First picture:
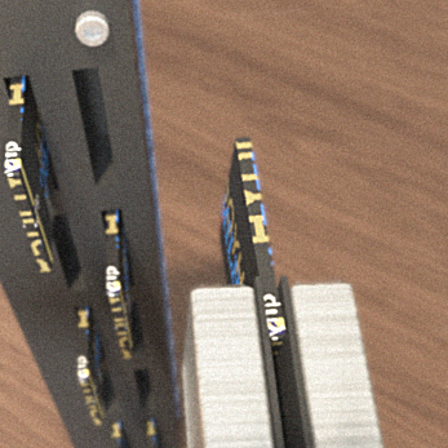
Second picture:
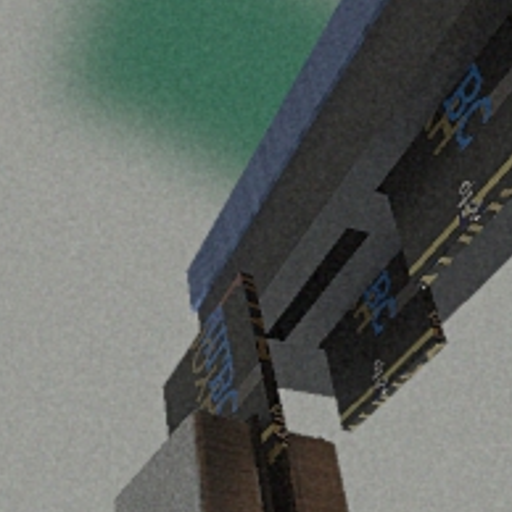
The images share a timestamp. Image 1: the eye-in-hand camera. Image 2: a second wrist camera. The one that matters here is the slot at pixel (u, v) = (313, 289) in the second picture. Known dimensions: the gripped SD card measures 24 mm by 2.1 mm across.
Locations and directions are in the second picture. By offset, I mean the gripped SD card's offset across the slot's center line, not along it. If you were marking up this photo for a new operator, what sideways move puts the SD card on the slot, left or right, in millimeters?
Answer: Right, 17.7 mm
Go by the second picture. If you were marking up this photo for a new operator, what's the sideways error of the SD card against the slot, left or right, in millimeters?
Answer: Left, 17.7 mm
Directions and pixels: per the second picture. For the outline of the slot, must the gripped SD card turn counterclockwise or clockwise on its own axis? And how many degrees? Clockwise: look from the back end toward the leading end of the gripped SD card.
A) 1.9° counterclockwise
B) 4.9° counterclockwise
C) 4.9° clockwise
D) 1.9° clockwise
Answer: B
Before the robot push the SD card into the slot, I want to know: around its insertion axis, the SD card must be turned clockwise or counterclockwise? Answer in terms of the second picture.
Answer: Counterclockwise
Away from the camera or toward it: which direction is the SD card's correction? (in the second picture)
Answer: Away from the camera.
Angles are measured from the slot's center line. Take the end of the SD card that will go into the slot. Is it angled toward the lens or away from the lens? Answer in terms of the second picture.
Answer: Away from the lens
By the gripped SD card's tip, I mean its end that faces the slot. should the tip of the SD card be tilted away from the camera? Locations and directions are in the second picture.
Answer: no
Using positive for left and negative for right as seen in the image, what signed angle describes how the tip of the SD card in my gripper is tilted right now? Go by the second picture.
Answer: 1.7°
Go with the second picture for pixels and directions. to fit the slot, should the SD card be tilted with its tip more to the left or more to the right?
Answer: right
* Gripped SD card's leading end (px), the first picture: (232, 186)
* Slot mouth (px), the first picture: (96, 132)
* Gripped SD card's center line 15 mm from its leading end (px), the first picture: (246, 269)
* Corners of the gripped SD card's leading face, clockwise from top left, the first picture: (235, 136), (249, 135), (229, 227), (217, 228)
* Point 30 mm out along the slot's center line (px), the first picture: (98, 276)
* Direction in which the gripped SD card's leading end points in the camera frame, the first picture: [-0.09, -0.94, 0.34]
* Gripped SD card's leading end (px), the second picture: (204, 334)
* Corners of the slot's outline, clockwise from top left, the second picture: (347, 227), (370, 232), (284, 341), (263, 337)
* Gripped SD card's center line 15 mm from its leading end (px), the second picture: (215, 405)
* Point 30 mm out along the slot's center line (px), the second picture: (345, 436)
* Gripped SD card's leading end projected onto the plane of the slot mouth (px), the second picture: (195, 263)
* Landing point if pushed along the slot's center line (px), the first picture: (224, 119)
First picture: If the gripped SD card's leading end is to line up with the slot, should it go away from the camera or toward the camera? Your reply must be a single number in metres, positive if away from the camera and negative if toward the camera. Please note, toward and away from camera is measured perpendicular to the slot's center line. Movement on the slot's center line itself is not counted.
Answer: 0.0004
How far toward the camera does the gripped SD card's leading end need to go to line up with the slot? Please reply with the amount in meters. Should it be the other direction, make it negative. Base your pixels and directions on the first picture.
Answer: -0.0004
